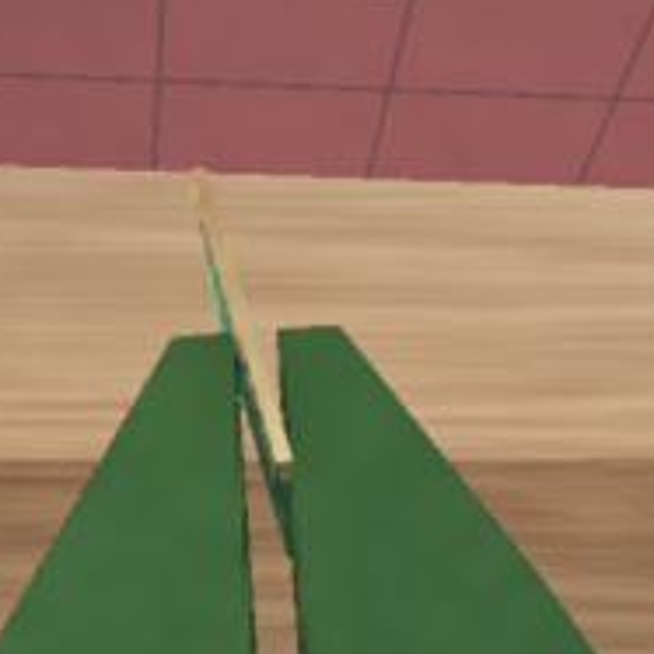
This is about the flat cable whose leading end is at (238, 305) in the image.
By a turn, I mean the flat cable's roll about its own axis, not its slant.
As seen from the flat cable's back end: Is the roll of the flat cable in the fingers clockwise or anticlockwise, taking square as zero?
Clockwise
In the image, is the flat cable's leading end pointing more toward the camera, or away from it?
Toward
